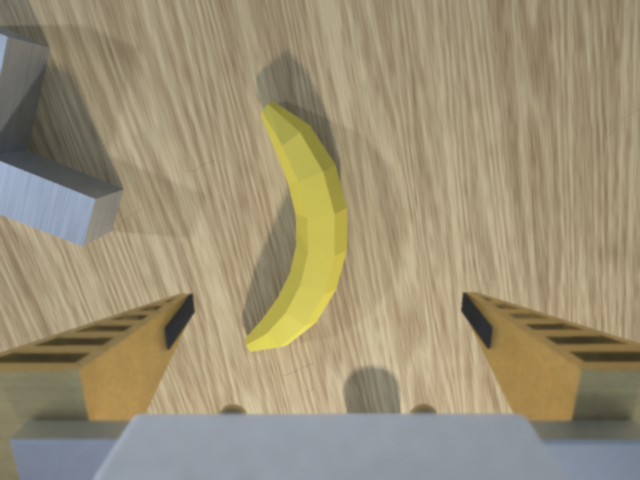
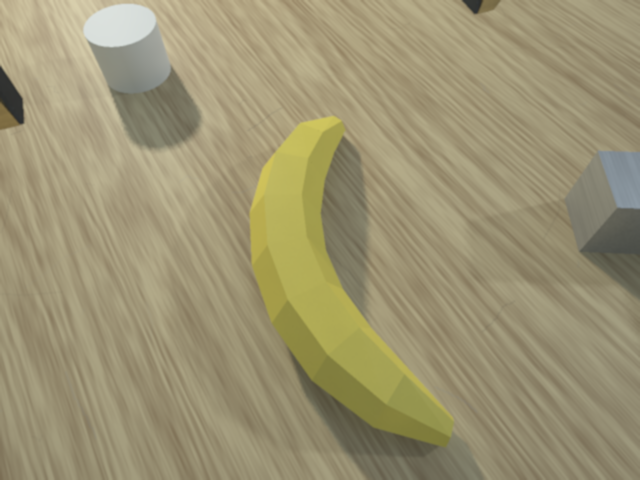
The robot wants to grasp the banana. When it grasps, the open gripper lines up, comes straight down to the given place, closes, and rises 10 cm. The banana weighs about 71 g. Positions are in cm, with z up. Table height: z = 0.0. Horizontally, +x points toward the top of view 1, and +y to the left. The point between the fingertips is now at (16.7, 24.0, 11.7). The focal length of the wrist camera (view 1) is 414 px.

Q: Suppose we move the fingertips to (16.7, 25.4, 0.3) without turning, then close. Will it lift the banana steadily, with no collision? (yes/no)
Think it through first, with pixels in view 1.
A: Open fingertips: (227, 224) and (378, 223)
Their height above the table: 0.3 cm
Way in: clear.
The fingers overlap it by 2.3 cm from their tips.
Width at the pads: 3.0 cm
Once gripped, the pads press on it head-on.
Weight: about 71 g
Center of mass: (305, 245), 1.5 cm horizontally from the middle of where it's gripped
The pads can hold that.
Answer: yes

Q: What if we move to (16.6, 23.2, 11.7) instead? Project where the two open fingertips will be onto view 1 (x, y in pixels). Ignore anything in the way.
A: (216, 306) and (483, 305)

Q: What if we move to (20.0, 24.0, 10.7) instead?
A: (194, 204) and (461, 202)
